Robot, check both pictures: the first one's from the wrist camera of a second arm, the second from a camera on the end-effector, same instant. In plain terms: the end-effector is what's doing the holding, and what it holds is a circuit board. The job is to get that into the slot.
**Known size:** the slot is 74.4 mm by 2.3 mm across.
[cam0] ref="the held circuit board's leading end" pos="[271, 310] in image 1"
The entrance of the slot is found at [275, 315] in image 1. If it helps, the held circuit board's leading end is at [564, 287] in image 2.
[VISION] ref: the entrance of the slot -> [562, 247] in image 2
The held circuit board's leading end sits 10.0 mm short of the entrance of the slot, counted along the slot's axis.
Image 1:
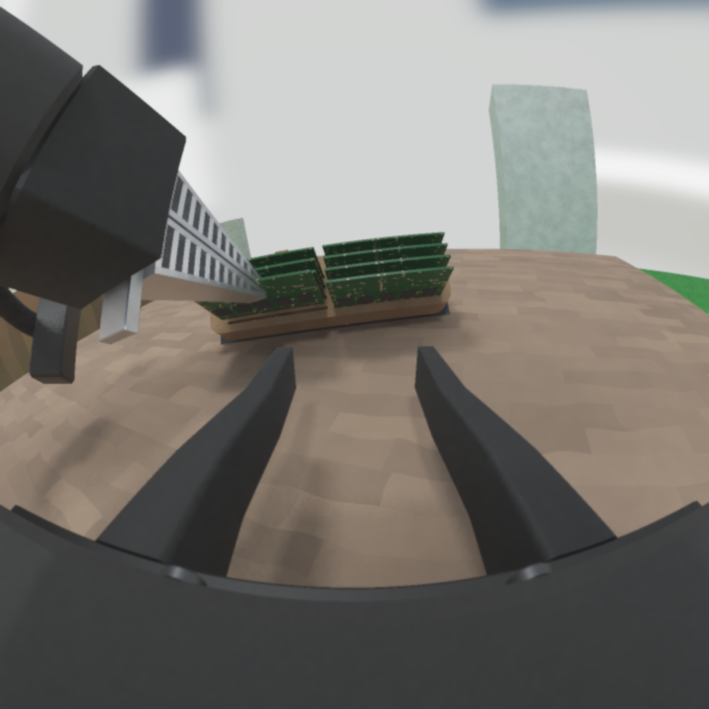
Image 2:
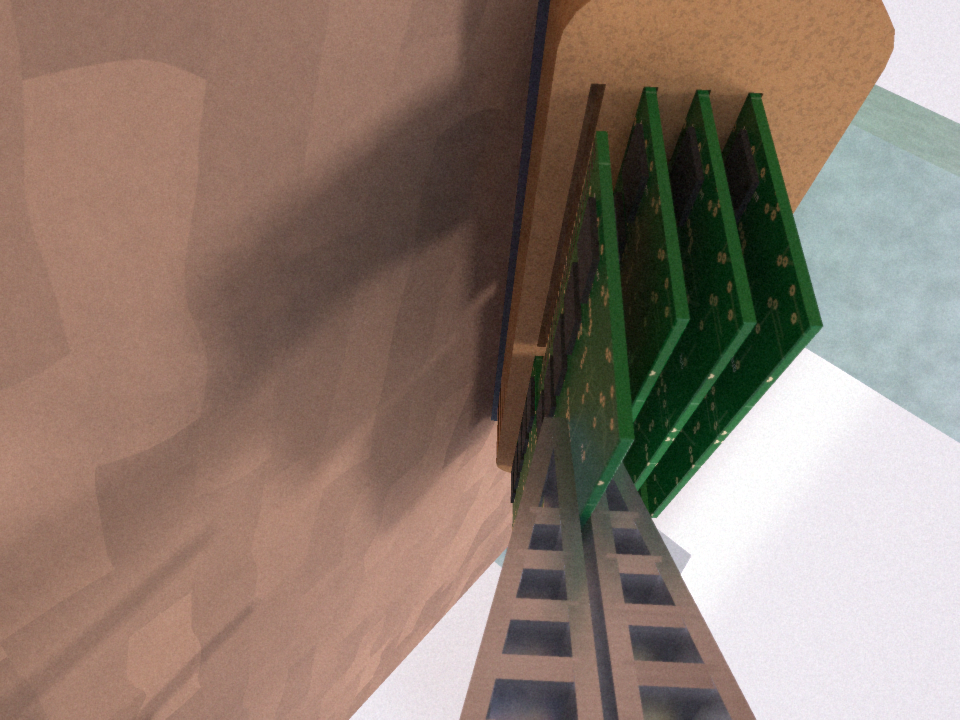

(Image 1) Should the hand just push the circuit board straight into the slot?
Yes. It's lined up and straight, so guide it straight in.
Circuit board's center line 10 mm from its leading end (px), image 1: [266, 305]
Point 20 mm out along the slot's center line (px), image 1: [266, 305]
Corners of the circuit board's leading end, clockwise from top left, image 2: [594, 138], [605, 139], [545, 379], [539, 378]
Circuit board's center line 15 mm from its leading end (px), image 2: [566, 355]
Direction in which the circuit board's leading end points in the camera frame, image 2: [0.04, -0.86, 0.51]
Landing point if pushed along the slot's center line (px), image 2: [562, 247]
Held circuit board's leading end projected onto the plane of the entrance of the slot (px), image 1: [275, 315]
